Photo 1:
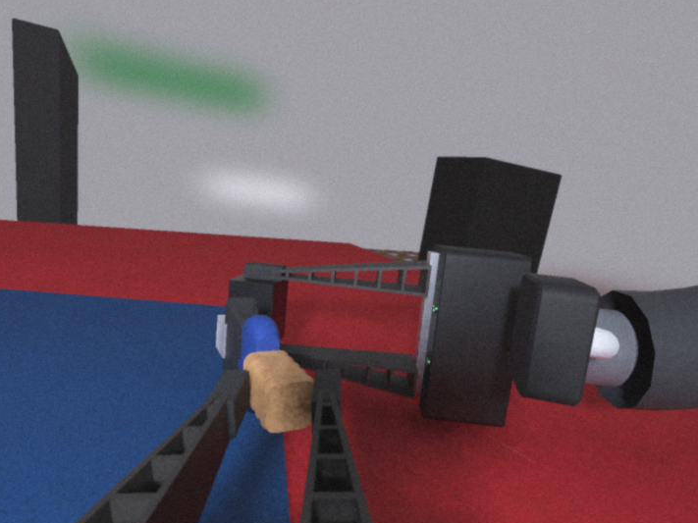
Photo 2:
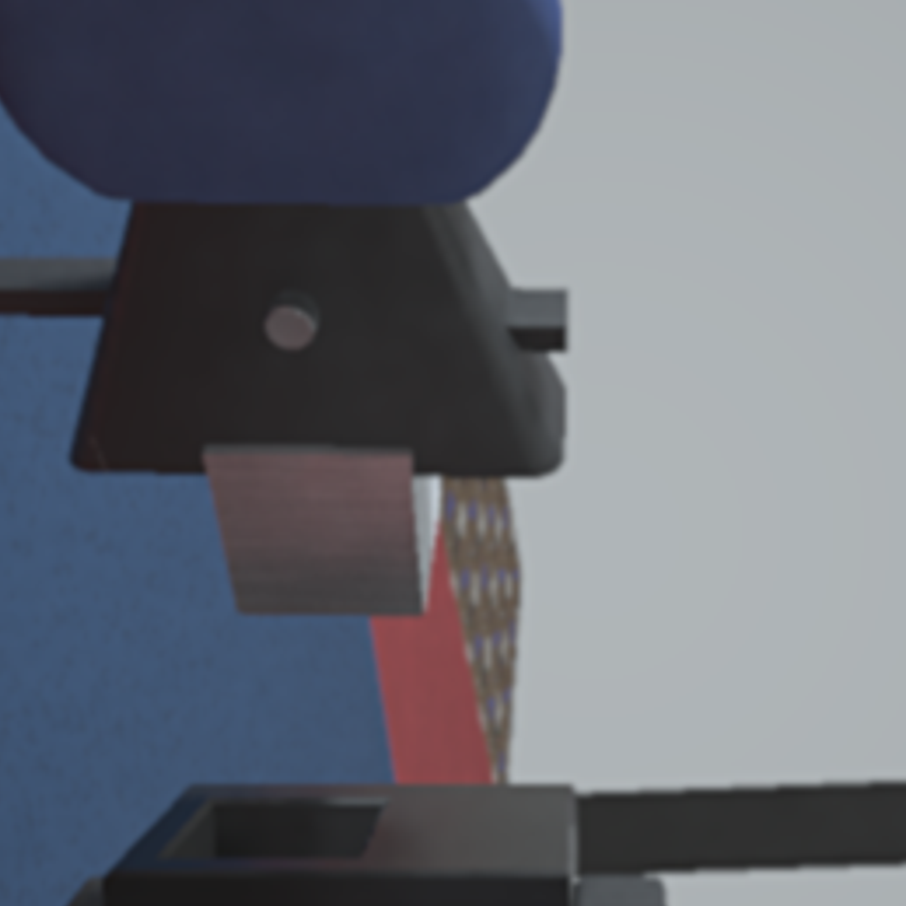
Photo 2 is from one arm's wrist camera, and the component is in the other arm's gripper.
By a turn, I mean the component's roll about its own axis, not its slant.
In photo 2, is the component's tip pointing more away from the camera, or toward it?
Away
